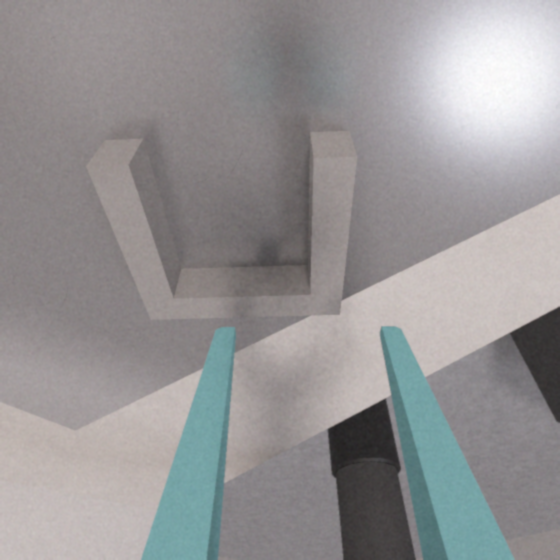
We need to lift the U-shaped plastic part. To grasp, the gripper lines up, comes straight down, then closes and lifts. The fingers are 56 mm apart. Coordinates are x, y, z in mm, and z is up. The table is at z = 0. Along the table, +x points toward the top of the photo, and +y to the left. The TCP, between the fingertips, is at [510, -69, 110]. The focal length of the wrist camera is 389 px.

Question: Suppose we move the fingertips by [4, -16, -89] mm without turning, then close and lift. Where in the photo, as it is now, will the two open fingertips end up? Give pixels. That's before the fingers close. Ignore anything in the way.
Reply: [277, 196] and [380, 195]

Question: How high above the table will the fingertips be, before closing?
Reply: 21 mm

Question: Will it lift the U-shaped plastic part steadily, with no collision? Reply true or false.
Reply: true

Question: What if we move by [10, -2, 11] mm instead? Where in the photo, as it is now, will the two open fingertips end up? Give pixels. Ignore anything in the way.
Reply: [237, 337] and [397, 336]

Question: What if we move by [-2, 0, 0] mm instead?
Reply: [235, 333] and [379, 332]
